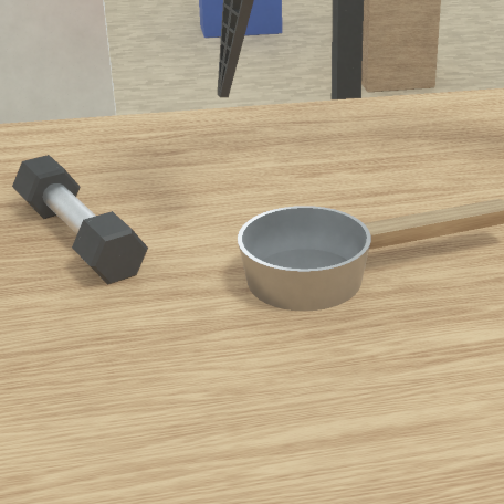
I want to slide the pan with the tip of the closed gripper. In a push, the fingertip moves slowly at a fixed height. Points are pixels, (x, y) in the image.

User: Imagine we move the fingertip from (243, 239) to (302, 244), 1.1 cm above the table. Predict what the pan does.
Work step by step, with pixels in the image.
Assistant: In the image, it goes mostly right.
The center of mass is at (320, 259). Projected to the push's height, it's at (320, 265).
The push's line passes above the center of mass.
Pushing right, above the center of mass, turns it clockwise.
Answer: It slides, and turns clockwise by about 25° (seen from above).
